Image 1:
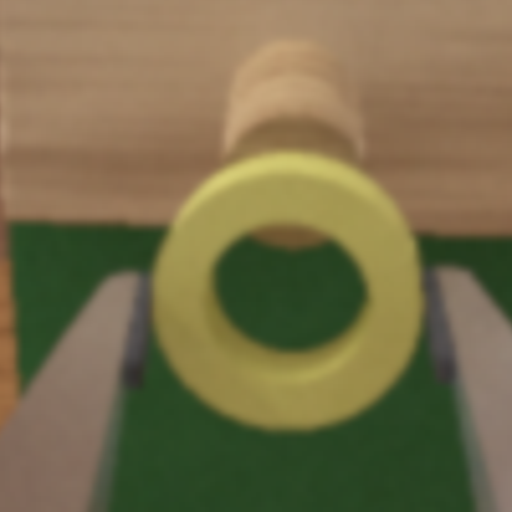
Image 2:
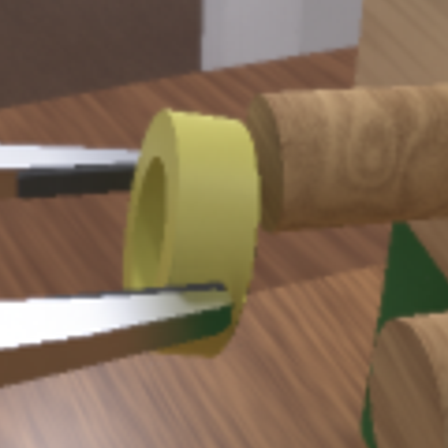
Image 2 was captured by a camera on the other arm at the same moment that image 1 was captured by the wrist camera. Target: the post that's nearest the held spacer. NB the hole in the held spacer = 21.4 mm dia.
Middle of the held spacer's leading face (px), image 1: (291, 278)
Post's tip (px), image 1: (293, 182)
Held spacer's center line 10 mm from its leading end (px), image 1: (286, 301)
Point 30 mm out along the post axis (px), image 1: (292, 288)
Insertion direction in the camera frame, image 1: [0.00, -0.42, 0.91]
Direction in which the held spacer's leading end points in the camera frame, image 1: [0.06, -0.24, 0.97]
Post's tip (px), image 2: (263, 163)
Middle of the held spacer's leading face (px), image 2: (221, 239)
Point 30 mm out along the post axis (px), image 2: (48, 180)
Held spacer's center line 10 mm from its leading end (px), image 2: (154, 231)
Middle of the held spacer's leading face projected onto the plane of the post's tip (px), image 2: (258, 235)
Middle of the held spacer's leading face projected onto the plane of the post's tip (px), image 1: (291, 260)
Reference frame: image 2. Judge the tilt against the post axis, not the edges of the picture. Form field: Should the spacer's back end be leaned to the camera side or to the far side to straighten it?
The back end should be leaned 3° to the far side.
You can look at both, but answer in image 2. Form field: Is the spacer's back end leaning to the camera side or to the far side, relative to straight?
The back end leans 3° to the camera side.
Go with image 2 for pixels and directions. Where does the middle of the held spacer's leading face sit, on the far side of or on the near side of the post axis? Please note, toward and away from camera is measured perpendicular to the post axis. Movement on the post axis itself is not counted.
Far side
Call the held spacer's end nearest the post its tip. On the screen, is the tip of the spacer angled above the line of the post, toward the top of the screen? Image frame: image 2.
No
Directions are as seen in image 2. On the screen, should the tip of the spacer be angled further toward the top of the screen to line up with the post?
Yes
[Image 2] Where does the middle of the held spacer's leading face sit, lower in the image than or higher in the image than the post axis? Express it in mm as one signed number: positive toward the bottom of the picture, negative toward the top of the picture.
10.2
